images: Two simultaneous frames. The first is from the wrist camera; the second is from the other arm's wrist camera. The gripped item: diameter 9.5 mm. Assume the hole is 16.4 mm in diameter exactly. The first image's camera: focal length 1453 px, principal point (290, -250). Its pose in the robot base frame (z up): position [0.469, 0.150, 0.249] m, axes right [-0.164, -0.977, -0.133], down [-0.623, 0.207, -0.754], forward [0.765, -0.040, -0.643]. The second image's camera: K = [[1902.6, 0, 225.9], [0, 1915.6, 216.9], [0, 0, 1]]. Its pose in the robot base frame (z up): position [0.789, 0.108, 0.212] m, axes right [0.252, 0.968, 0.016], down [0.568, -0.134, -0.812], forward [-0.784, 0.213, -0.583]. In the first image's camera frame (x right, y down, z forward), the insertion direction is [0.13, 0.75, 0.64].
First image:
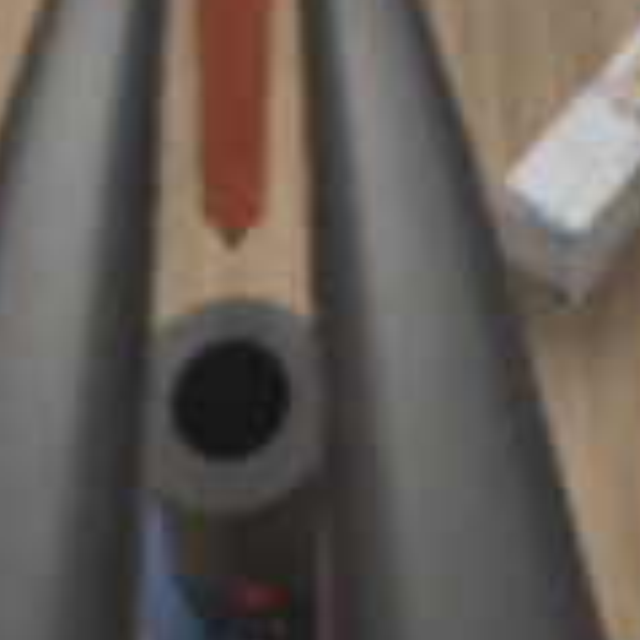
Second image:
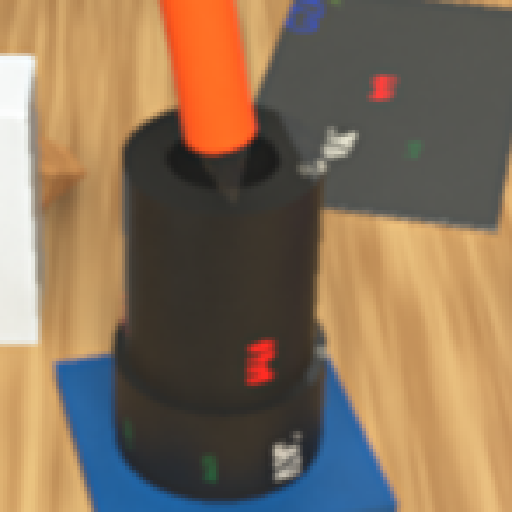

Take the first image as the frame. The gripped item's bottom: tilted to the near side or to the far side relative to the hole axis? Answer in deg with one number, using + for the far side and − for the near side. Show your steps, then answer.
Bottom at (232, 248)
50 mm back along its center line: (233, 24)
If it were straight, that would be at (166, 26)
The difference has a component of 17.0 px to the near side
At about 6.41 px/mm, that's 17.0 / 6.41 = 2.7 mm
Its top leans asin(2.7 / 50) = 3° that way, so its bottom points to the far side
Final answer: 3
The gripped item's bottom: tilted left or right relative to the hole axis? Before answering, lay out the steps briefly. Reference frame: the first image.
Bottom at (232, 248)
50 mm back along its center line: (233, 24)
If it were straight, that would be at (166, 26)
The difference has a component of 63.1 px right
At about 8.3 px/mm, that's 63.1 / 8.3 = 7.6 mm
Its top leans asin(7.6 / 50) = 9° that way, so its bottom points left
Final answer: left
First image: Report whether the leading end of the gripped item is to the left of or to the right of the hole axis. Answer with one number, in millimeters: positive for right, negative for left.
6.4
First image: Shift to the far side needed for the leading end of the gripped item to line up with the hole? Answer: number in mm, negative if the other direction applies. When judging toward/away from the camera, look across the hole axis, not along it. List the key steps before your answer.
The first image: bottom at (232, 248), hole at (230, 397)
The second image: bottom at (232, 201), hole at (223, 156)
Let g be the gap along the axis, d the offset away from the first image's camera, and s the offset to the right in the first image
s ≈ 6.4 mm
In the first image it looks 18.1 mm out along the axis: 0.46 g + 0.89 d - 0.03 s = 18.1
In the second image it looks -6.1 mm out along the axis: 0.83 g - 0.51 d - 0.22 s = -6.1
Solving: g = 5.3 mm, d = 17.8 mm
Final answer: -17.8
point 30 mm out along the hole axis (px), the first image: (191, 282)
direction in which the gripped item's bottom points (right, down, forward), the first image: [-0.03, 0.76, 0.65]
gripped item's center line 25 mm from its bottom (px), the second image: (204, 43)
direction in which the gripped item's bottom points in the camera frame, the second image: [0.15, 0.80, 0.59]
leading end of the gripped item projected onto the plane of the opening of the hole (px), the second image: (231, 233)
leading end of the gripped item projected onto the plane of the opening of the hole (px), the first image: (238, 268)
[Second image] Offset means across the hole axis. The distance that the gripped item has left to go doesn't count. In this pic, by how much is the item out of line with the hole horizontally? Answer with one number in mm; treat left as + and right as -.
-1.4 mm
